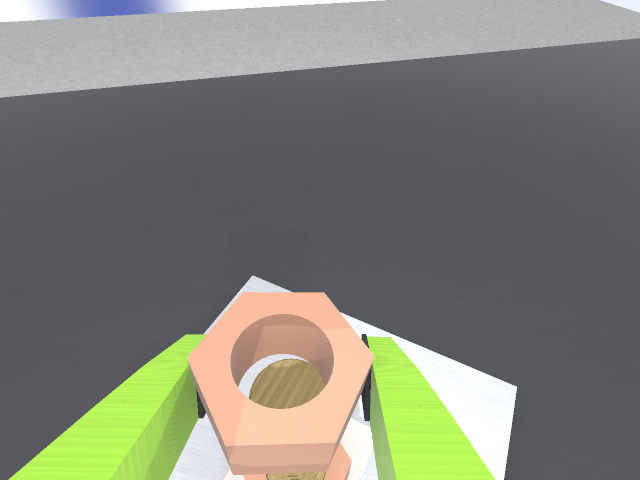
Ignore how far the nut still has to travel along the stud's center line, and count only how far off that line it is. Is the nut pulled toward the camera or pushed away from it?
pulled
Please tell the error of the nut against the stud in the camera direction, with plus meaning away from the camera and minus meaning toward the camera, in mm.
-1.1 mm
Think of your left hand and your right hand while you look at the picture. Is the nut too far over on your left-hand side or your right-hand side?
It's too far over on the left-hand side.
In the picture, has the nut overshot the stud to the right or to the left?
It has overshot to the left.
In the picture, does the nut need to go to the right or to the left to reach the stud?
It needs to go to the right.
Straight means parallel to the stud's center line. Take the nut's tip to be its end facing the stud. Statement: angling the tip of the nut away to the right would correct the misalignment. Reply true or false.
true
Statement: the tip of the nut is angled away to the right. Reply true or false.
false
